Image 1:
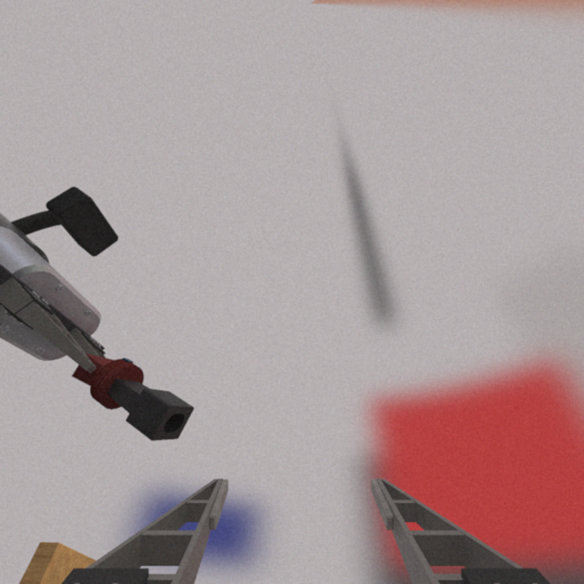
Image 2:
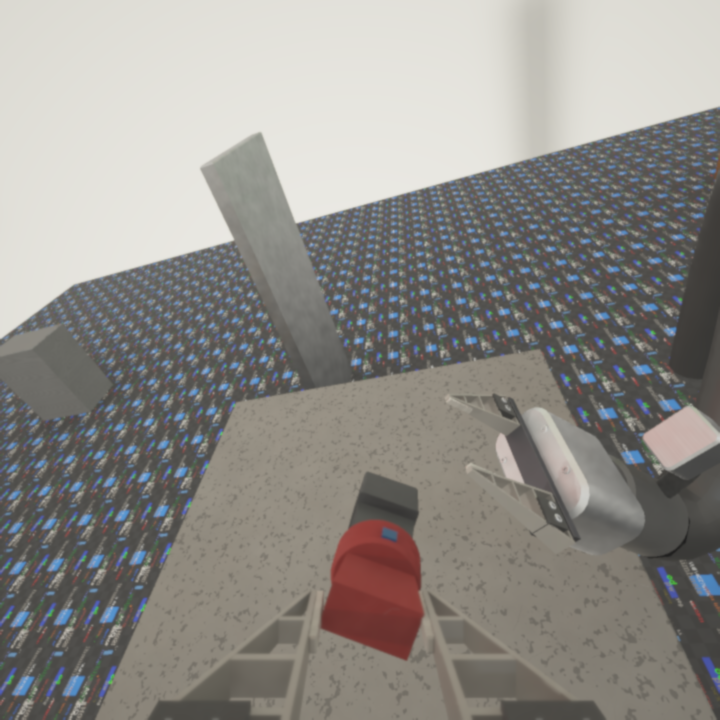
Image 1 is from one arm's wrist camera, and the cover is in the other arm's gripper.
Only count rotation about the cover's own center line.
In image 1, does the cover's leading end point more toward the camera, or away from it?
Toward

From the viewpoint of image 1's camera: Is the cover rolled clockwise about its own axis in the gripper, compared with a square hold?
No

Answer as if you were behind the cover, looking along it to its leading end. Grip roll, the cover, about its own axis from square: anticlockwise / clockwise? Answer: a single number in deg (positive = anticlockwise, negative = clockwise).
-17

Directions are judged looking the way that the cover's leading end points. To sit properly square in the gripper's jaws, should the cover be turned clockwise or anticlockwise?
Anticlockwise

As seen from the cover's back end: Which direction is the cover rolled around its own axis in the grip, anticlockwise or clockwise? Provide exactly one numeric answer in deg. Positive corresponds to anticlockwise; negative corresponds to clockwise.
-17
